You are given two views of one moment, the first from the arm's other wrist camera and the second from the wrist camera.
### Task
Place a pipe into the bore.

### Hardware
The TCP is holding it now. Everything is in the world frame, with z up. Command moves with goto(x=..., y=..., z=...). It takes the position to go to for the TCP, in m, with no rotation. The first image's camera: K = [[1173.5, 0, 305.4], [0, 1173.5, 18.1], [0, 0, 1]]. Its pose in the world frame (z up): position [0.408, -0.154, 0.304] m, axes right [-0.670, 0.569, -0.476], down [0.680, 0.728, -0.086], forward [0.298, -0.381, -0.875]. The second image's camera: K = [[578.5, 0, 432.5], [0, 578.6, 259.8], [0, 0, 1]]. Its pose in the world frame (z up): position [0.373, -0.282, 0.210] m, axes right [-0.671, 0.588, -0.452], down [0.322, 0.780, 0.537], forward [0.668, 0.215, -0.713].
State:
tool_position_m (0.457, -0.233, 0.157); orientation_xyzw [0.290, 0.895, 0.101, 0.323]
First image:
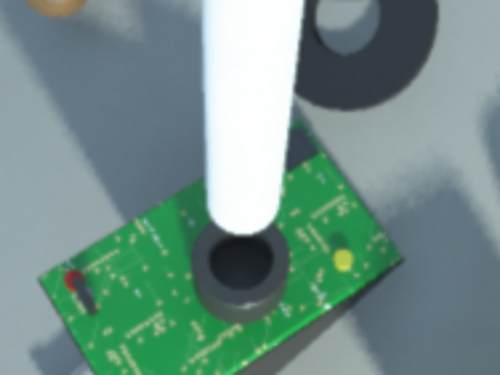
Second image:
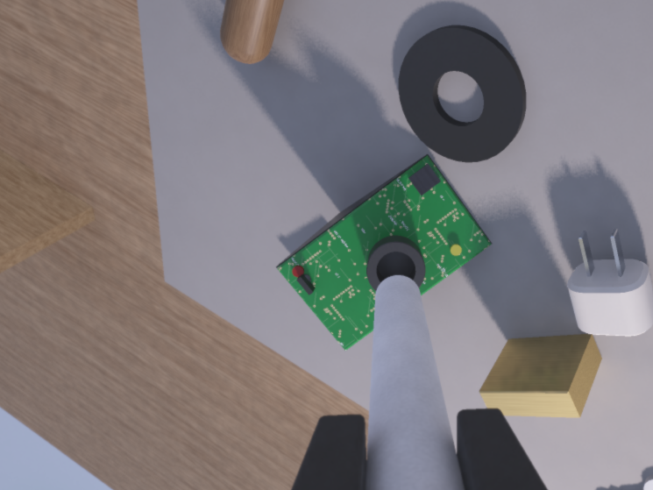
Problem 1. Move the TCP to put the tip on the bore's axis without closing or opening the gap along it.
goto(x=0.457, y=-0.233, z=0.157)
